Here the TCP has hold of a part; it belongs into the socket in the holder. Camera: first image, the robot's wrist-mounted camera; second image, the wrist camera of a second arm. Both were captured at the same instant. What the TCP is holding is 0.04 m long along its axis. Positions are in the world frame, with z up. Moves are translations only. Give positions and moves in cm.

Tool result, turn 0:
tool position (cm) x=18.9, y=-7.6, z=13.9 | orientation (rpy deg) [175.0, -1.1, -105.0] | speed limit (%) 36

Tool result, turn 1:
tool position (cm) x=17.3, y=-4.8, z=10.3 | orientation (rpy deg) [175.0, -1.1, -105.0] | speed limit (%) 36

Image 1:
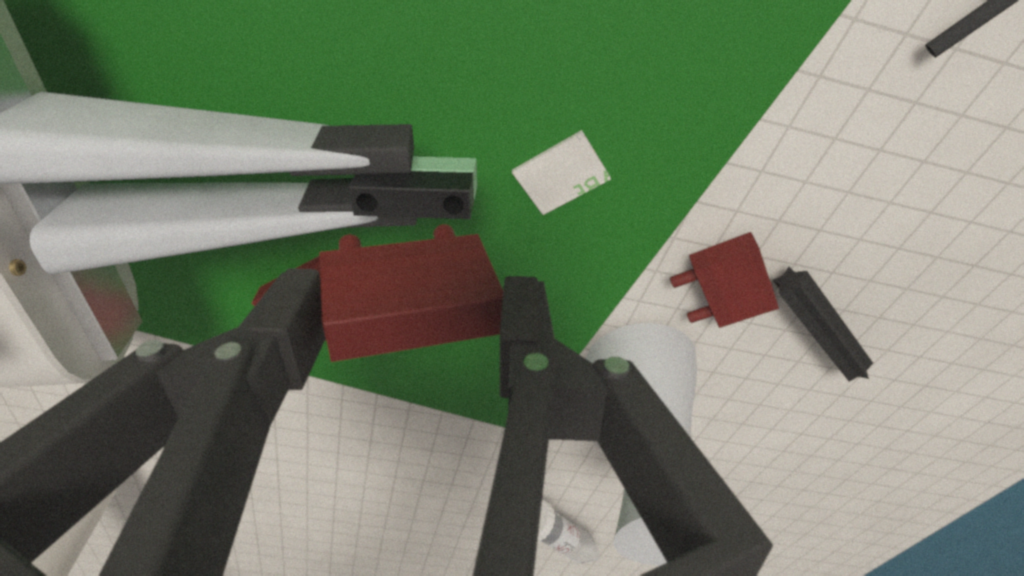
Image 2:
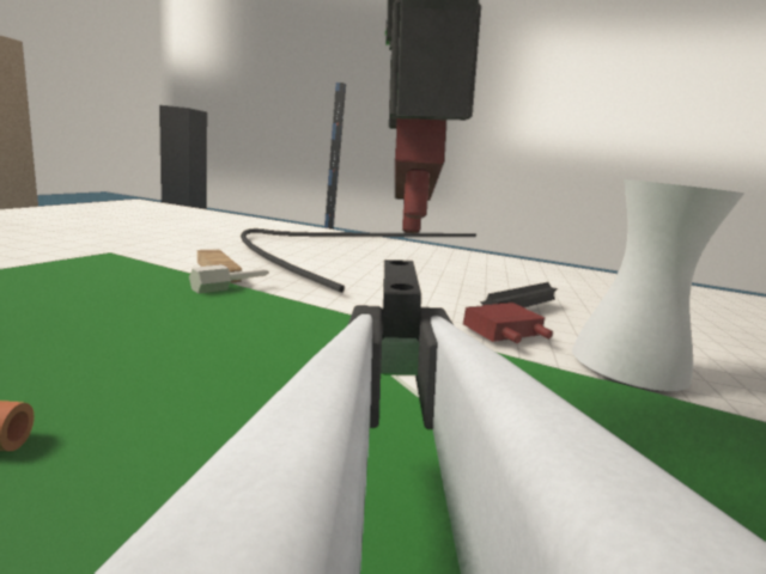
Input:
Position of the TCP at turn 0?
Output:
x=18.9, y=-7.6, z=13.9
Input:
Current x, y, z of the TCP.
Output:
x=17.3, y=-4.8, z=10.3
